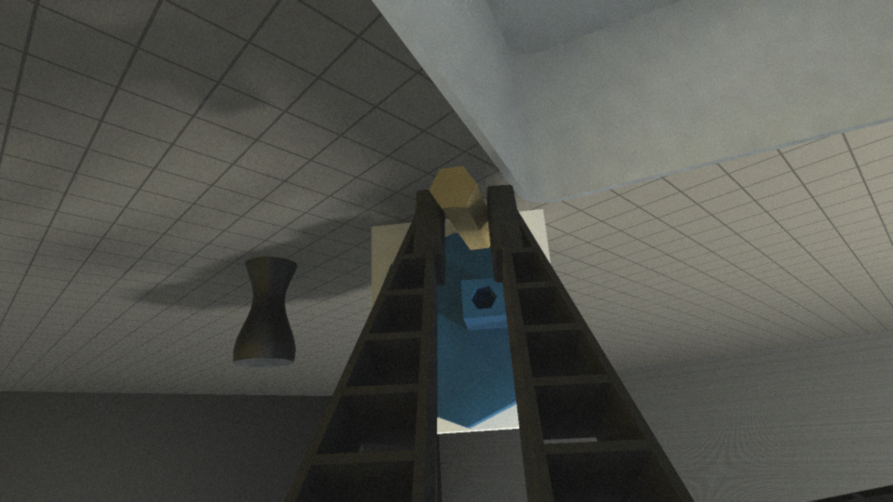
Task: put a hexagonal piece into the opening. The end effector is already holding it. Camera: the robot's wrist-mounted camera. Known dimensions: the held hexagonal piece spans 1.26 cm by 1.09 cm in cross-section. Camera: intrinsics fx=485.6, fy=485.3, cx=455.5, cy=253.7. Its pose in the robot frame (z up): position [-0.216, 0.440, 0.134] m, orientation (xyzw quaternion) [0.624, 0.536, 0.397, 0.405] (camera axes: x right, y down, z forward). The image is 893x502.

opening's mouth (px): (483, 297)
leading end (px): (478, 233)
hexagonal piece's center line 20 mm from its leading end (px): (467, 214)
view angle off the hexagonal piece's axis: 19.2°
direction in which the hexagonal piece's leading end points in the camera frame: [0.20, 0.25, 0.95]
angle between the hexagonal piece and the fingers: 58.1°
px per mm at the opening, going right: 2.0
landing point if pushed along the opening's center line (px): (489, 299)

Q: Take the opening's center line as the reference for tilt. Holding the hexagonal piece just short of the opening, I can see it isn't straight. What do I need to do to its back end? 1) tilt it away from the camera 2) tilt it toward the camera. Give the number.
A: 1

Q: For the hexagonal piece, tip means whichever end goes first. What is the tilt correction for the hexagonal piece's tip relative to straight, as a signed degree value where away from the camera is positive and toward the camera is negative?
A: -4.8°

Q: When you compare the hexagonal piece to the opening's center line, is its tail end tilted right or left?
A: left

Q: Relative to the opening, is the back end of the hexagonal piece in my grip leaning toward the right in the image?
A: No

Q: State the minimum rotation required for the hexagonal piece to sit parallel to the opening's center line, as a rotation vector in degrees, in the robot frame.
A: [0, -5, -6]

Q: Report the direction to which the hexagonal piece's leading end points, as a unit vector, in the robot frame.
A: [0.99, 0.10, -0.09]

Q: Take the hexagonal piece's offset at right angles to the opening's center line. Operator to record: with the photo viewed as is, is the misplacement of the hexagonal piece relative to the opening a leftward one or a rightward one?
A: Rightward

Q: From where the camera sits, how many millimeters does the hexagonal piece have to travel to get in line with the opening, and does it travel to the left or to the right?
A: 2.8 mm, to the left
